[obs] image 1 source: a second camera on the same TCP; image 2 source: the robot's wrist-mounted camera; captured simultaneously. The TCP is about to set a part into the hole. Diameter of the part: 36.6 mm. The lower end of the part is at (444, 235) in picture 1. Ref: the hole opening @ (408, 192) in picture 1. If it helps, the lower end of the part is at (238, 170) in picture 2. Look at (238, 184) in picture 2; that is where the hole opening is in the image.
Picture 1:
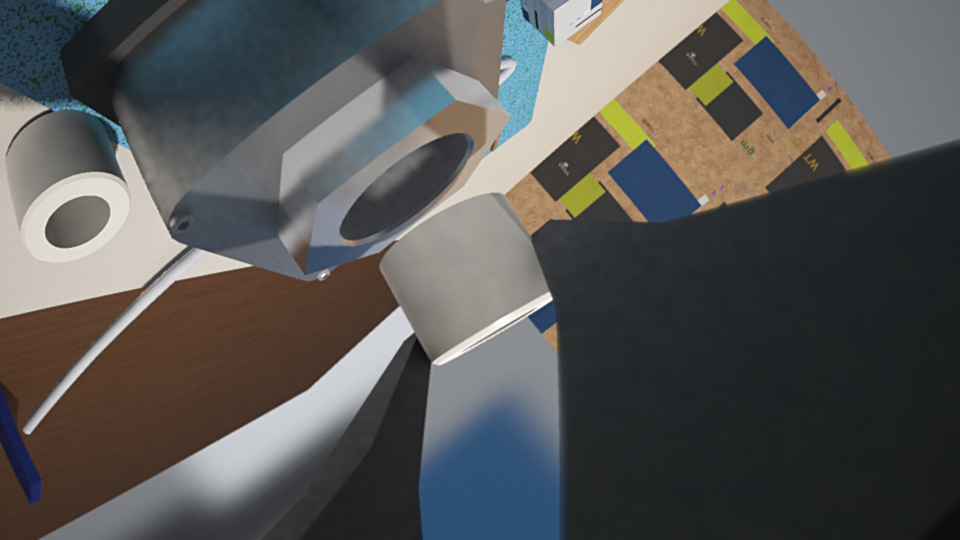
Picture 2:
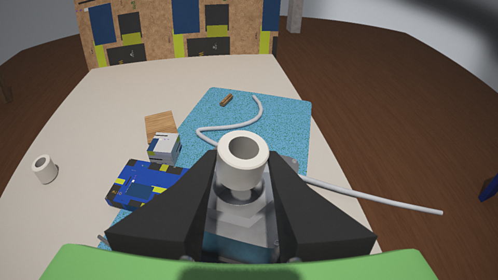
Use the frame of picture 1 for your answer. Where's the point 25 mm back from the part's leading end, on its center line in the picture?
(494, 321)

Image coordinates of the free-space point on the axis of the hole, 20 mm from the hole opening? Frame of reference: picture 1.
(456, 252)

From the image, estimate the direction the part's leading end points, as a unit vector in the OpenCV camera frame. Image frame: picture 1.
[-0.50, -0.85, 0.17]

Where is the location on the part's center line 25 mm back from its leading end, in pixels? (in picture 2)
(243, 149)

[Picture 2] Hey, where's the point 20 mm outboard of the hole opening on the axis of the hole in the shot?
(239, 167)

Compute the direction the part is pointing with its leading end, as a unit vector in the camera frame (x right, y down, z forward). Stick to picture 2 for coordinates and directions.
[-0.16, 0.69, 0.71]

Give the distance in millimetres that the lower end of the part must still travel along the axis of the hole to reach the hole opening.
14.4 mm

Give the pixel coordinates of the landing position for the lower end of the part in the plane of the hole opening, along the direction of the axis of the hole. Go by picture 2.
(238, 182)

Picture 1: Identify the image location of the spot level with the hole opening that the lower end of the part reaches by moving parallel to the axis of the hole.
(410, 192)

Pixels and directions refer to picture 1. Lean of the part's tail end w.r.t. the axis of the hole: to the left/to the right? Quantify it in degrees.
left, 8°

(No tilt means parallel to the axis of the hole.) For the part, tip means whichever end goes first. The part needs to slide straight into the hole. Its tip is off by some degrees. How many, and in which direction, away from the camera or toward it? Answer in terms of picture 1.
4 degrees, away from the camera.

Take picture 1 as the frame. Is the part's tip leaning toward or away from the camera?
It's leaning away from the camera.

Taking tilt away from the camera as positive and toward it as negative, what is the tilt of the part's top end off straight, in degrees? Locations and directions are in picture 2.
-6°

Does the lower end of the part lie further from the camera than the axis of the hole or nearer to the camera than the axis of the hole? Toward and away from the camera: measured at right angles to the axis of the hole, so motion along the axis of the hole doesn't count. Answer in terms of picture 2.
further

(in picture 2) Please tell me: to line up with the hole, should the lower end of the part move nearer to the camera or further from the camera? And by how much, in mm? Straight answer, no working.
nearer, 1.3 mm
